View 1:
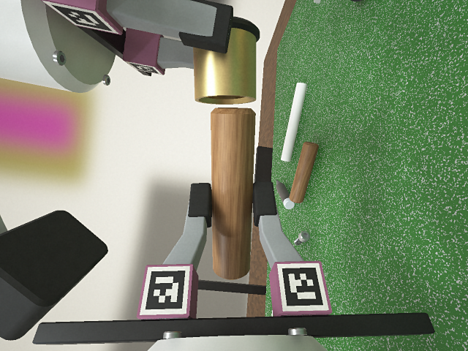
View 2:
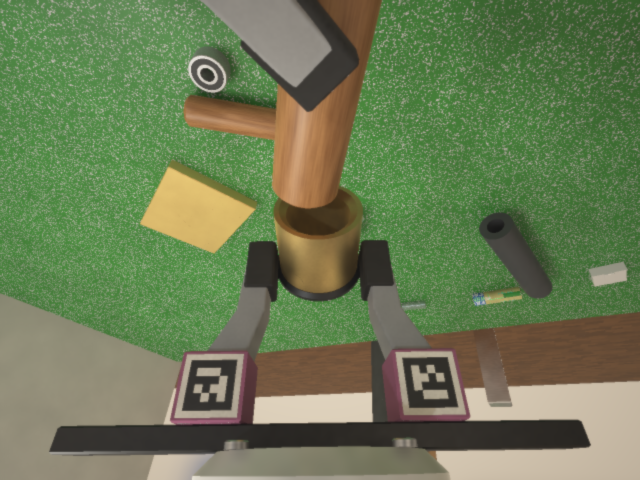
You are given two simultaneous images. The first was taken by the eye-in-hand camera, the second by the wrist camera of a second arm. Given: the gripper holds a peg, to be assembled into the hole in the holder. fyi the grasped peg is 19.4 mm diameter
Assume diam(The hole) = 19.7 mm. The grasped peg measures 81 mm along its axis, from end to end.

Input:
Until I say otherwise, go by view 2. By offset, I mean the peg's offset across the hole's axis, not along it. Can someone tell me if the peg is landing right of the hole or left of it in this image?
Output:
It's landing left of it.
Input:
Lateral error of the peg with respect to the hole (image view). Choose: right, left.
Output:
Left
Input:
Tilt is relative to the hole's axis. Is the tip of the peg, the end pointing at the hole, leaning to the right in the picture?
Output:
No
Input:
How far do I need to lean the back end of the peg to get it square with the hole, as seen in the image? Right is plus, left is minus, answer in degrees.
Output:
-8.6°
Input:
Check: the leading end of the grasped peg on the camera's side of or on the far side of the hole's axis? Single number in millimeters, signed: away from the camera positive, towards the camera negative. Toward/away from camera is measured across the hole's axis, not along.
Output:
3.4
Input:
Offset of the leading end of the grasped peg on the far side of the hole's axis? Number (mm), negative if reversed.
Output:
3.4
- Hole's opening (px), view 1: (225, 100)
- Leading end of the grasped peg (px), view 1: (233, 108)
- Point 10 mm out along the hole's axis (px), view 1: (225, 123)
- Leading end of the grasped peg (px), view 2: (304, 191)
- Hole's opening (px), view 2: (318, 208)
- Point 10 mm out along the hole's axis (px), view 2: (317, 180)
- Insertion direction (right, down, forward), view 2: [0.00, 0.71, 0.71]
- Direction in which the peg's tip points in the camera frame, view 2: [-0.15, 0.69, 0.71]
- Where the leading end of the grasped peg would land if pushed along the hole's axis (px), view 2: (304, 201)
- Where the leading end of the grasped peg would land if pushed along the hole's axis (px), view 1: (233, 98)
